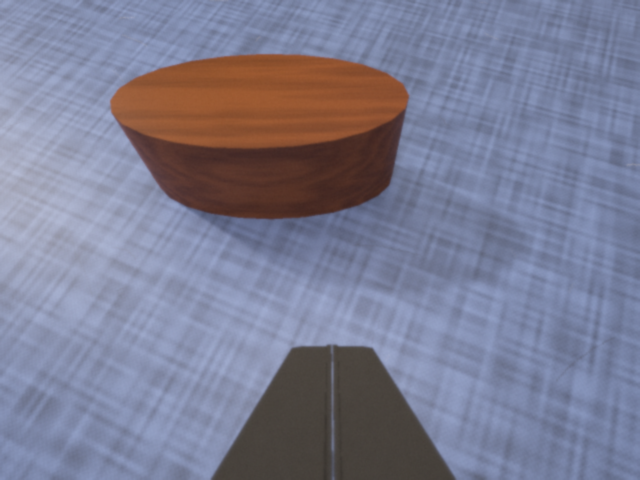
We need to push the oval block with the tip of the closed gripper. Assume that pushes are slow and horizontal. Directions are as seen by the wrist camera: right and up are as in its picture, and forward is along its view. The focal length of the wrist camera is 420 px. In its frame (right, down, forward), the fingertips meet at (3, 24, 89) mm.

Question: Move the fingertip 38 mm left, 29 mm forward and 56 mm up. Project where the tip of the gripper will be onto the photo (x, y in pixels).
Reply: (192, 128)

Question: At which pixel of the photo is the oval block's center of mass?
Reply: (267, 141)

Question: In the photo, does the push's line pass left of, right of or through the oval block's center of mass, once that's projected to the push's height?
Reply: Left of it

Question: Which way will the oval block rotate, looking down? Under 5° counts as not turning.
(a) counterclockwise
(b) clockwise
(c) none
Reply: b
